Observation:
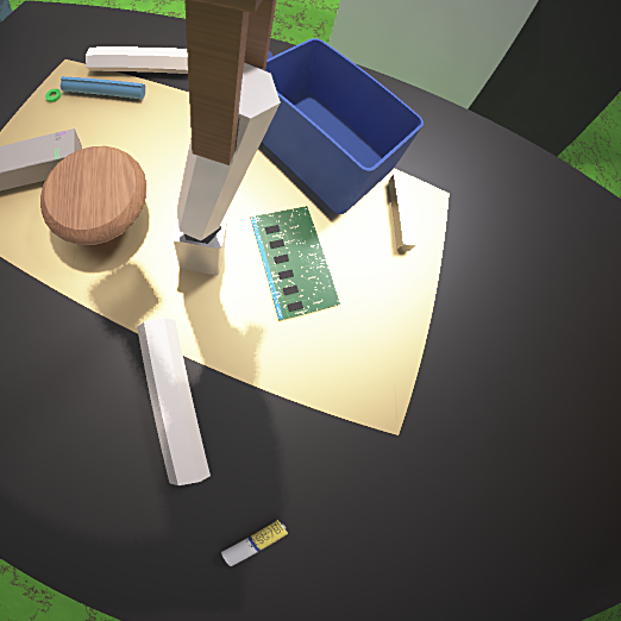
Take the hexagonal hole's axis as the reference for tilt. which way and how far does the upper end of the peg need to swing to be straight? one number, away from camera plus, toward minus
+3°
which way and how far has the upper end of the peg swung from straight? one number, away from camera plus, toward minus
-3°
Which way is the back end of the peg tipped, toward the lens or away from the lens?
Toward the lens
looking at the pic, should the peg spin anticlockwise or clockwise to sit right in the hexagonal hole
anticlockwise
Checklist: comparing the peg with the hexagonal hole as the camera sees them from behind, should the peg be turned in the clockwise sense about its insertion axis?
No
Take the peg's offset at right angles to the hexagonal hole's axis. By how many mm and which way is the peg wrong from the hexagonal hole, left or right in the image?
1.9 mm left
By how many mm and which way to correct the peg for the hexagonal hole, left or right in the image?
1.9 mm right
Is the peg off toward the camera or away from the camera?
toward the camera
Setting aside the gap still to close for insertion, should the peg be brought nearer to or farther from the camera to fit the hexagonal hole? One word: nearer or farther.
farther
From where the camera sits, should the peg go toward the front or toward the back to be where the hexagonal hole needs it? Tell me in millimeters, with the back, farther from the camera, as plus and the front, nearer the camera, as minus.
+6.0 mm
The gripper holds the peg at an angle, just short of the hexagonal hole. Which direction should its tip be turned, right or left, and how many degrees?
Right, 9 degrees
